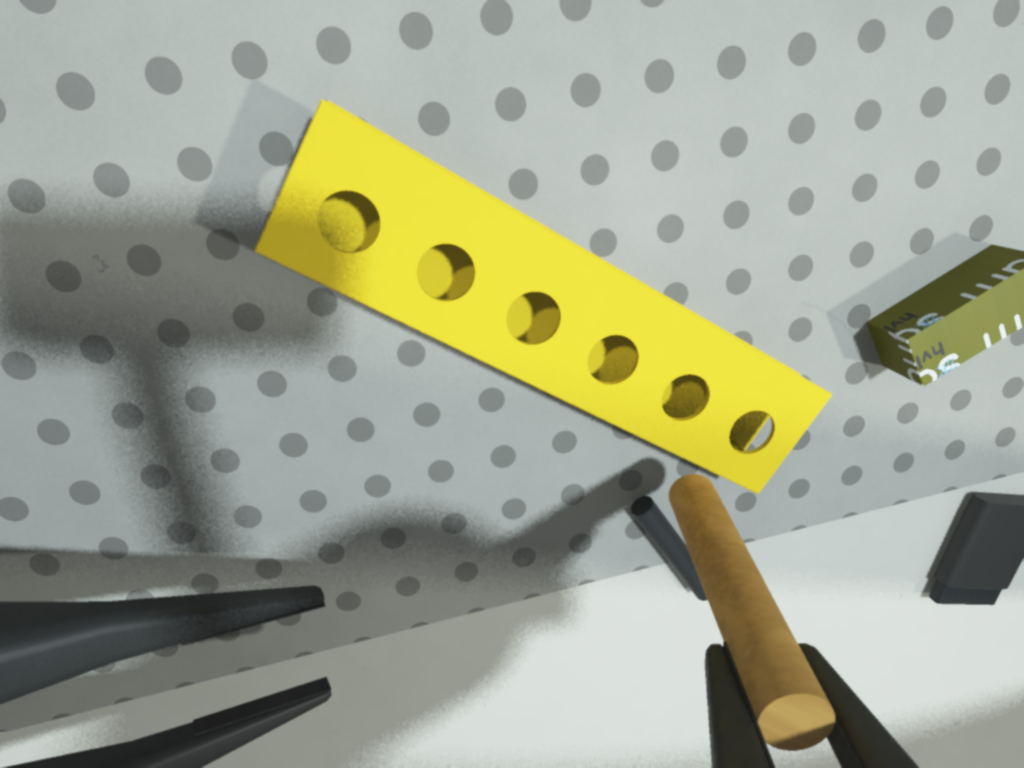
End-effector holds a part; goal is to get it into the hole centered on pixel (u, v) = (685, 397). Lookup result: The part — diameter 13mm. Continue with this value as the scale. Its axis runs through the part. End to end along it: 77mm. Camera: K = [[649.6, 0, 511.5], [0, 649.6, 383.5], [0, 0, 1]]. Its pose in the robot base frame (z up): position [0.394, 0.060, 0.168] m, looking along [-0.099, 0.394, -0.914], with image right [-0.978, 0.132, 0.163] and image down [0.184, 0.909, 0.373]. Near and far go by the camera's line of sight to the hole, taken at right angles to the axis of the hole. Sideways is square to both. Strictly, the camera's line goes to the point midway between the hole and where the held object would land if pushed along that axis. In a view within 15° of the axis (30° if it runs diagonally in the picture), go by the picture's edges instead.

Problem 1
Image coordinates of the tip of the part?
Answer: (691, 494)
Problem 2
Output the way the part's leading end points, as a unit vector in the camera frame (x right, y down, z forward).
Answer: [0.03, -0.35, 0.94]
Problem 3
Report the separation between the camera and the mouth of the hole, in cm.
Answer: 18.0 cm
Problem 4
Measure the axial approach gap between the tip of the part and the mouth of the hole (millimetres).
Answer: 3.0
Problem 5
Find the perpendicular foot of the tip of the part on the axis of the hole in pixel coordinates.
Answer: (690, 402)
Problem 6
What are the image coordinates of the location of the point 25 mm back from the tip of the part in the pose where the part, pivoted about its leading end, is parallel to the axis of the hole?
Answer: (733, 548)
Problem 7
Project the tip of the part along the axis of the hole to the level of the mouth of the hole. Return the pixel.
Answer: (687, 488)
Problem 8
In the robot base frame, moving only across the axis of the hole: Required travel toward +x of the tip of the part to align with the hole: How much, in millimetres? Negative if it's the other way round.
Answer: -0.3
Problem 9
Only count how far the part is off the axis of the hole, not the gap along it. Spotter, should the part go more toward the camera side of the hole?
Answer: Yes
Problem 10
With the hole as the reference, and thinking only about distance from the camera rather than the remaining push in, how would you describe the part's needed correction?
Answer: Closer to the camera
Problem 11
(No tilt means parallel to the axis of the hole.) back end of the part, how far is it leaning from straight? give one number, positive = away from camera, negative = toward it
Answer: -9°
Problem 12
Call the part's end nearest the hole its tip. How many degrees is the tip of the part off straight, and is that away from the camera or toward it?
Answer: 9°, away from the camera
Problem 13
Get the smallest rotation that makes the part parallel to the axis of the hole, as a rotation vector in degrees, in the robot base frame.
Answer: [-3, -11, 0]
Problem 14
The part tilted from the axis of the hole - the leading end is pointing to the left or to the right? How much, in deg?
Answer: 7° right
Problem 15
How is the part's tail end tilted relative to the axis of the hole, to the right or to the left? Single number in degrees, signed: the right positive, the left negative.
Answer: -7
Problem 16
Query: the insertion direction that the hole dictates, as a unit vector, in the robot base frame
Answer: [0.00, 0.00, -1.00]
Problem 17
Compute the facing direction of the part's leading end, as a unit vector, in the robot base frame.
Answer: [-0.18, 0.05, -0.98]
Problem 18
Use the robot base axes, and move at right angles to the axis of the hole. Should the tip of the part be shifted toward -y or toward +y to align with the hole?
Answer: -y
